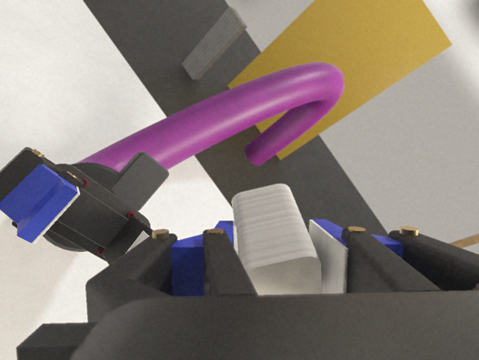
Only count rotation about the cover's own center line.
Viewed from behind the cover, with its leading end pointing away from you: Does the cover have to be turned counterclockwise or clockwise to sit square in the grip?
clockwise
